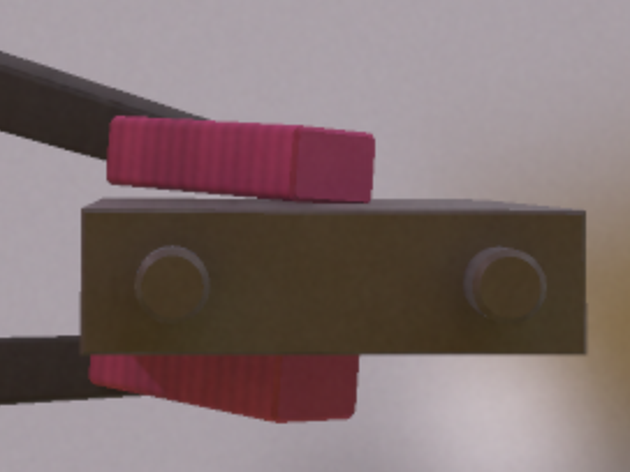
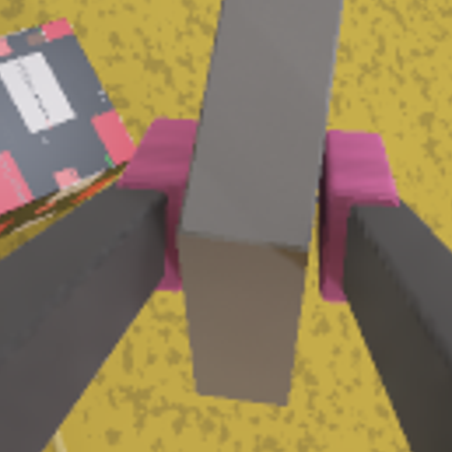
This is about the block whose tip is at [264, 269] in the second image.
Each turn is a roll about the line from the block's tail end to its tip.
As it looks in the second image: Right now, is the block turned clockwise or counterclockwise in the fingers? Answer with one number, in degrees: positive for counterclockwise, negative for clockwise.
-4.3
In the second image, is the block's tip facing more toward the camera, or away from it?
Away
